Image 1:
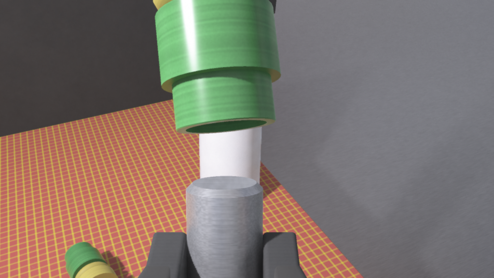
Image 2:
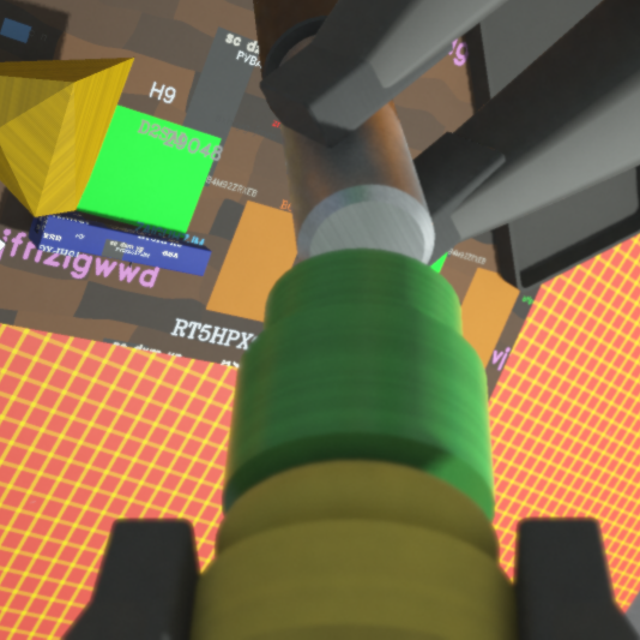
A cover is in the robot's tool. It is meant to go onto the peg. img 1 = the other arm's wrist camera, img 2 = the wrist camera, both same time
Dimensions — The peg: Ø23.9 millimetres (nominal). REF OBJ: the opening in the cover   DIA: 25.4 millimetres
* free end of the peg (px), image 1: [224, 182]
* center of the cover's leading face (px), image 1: [226, 126]
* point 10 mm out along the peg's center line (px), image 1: [224, 150]
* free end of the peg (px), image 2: [367, 251]
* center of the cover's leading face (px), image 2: [362, 316]
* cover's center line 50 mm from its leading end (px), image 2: [355, 607]
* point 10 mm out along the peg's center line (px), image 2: [375, 285]
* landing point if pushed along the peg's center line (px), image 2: [350, 256]
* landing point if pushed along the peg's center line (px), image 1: [226, 180]

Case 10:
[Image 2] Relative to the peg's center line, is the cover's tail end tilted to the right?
no

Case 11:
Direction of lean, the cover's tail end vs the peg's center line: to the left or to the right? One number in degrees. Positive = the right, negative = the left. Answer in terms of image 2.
-10

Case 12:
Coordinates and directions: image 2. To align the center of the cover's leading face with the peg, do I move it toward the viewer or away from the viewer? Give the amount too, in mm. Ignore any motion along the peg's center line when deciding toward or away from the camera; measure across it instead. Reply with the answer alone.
toward, 0.3 mm

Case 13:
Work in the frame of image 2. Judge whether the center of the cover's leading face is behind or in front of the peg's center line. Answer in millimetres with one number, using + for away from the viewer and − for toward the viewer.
0.3

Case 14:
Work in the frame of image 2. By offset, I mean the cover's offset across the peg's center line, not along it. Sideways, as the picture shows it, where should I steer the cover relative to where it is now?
Further right

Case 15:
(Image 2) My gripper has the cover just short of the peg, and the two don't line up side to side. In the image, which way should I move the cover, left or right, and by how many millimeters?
Right, 3.0 mm

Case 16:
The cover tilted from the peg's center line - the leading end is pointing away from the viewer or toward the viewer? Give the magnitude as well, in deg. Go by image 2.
toward, 9°

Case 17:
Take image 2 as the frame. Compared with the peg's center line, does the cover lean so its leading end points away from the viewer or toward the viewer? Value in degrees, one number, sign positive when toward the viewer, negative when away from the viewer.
9
